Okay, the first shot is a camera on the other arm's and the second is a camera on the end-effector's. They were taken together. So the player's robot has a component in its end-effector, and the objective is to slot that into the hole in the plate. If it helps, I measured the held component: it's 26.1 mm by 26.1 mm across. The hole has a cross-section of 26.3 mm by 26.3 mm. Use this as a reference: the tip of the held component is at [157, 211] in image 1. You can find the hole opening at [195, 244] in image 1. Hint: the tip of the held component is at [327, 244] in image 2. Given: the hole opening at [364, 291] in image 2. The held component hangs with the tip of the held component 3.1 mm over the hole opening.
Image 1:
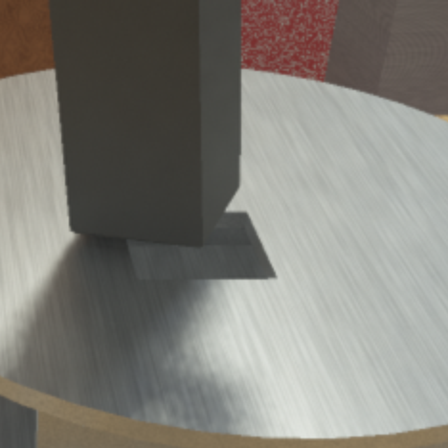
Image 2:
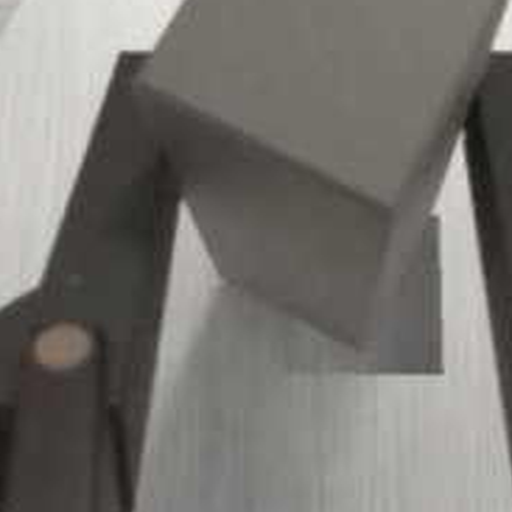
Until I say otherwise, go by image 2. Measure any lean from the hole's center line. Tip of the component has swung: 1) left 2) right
2
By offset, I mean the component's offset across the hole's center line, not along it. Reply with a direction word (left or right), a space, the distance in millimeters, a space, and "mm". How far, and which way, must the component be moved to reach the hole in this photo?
right 6.5 mm
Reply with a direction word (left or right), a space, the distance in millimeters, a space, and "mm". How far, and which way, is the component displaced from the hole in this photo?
left 6.5 mm
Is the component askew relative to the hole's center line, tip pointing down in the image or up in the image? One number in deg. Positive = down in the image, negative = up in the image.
+2
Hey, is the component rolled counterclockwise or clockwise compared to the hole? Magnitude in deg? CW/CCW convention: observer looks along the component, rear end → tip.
clockwise, 28°
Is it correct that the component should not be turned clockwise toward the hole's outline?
Yes
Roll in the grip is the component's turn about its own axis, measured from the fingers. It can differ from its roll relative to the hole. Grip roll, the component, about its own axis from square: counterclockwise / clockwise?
clockwise
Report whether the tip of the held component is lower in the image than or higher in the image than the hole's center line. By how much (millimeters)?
higher, 7.1 mm
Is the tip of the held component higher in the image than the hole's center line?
yes
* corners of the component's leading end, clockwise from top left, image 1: [119, 179], [235, 191], [199, 248], [75, 233]
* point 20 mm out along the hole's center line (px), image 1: [207, 145]
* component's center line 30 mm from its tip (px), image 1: [151, 57]
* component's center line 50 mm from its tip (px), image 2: [327, 170]
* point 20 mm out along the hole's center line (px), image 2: [384, 275]
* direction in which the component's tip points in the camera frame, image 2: [0.00, 0.38, 0.93]
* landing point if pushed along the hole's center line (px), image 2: [325, 247]
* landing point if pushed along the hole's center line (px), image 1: [156, 226]
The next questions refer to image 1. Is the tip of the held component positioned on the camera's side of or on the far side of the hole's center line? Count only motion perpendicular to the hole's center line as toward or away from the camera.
far side
